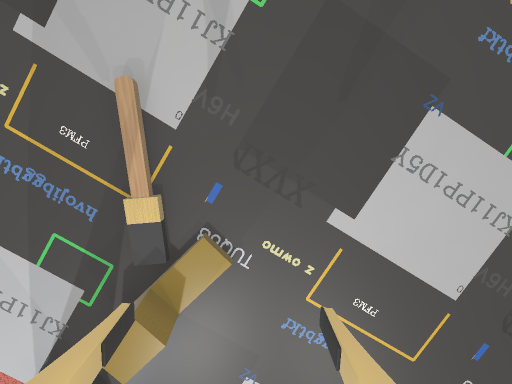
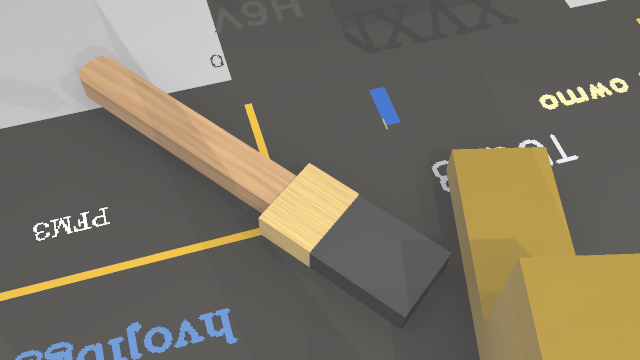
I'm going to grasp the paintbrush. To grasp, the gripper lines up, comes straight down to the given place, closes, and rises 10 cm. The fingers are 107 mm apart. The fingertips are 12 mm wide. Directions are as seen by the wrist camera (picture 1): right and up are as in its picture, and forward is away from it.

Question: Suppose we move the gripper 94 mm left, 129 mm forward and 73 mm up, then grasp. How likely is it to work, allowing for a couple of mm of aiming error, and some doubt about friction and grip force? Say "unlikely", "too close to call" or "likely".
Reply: too close to call

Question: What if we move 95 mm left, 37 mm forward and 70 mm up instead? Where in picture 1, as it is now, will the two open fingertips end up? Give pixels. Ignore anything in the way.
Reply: (19, 189) and (174, 194)

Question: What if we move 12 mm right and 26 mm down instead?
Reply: (155, 357) and (340, 360)

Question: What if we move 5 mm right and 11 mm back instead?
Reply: (136, 319) and (333, 323)
